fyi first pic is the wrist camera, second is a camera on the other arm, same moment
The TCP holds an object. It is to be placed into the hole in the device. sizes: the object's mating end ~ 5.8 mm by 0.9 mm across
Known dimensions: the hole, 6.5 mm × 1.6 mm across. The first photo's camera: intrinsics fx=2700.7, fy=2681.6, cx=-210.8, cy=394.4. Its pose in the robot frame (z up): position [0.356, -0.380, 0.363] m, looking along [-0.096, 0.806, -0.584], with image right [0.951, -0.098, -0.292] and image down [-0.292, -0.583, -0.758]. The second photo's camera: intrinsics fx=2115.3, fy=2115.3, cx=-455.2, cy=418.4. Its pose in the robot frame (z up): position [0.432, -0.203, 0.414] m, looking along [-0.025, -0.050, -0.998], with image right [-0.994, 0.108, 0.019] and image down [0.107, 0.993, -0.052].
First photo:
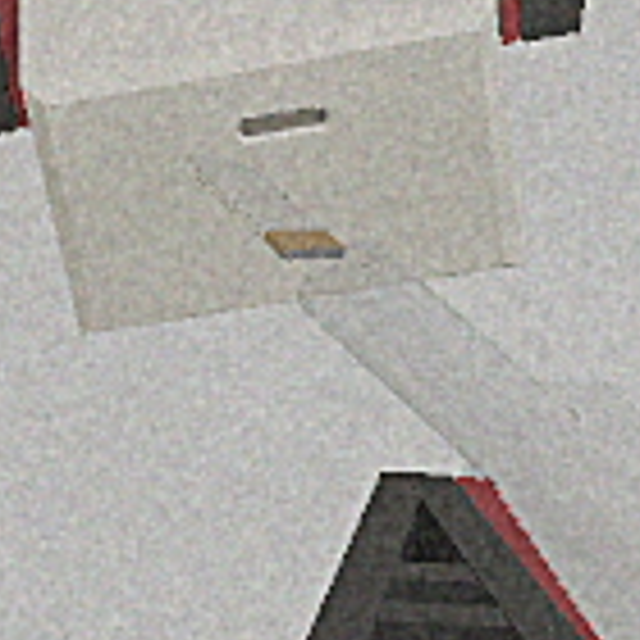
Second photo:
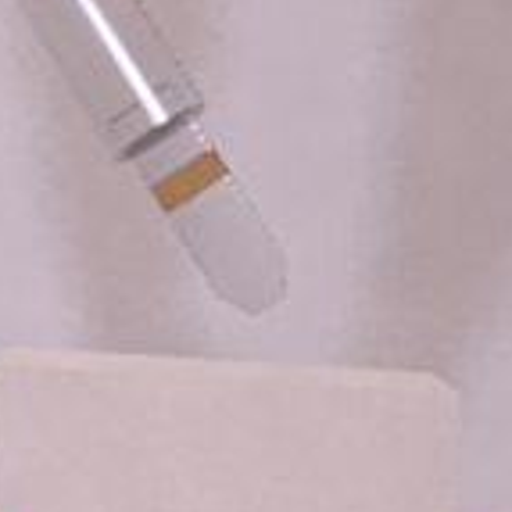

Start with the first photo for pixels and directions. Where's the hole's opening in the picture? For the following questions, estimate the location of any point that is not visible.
[282, 124]
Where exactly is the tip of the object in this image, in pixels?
[205, 155]
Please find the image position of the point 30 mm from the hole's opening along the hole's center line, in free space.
[317, 373]
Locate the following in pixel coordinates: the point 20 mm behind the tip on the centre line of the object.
[378, 309]
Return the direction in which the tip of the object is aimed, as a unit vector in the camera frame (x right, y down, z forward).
[-0.49, -0.58, 0.65]
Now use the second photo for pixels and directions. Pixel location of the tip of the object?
[269, 306]
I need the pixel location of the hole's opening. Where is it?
[186, 364]
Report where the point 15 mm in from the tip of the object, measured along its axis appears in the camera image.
[167, 146]
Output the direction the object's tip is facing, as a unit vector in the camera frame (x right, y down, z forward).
[0.45, 0.86, -0.24]
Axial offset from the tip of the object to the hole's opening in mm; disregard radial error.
4.7 mm
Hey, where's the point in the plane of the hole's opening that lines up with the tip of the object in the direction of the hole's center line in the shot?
[266, 367]
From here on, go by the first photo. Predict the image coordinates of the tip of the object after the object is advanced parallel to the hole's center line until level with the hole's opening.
[202, 120]
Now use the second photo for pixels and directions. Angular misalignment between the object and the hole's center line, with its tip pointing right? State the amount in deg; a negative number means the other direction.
33
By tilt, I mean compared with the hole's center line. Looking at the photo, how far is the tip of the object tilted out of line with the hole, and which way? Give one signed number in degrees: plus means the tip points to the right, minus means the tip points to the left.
33°
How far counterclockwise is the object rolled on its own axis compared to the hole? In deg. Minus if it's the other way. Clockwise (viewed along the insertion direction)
-33
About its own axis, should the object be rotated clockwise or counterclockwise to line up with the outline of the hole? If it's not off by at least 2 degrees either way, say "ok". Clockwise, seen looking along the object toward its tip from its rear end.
counterclockwise
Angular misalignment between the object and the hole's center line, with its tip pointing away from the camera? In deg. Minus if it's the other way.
-2
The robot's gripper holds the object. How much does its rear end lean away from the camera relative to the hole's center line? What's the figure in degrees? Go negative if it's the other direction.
2
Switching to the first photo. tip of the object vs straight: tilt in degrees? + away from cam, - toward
-11°
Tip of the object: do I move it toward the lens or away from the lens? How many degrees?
Away from the lens, 11°
